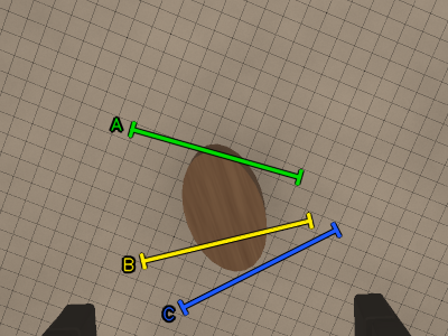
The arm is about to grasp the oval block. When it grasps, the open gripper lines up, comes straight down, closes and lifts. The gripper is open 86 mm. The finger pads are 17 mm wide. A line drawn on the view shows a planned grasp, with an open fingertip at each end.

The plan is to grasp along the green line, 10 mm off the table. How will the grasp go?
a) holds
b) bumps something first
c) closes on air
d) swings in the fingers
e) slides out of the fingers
e
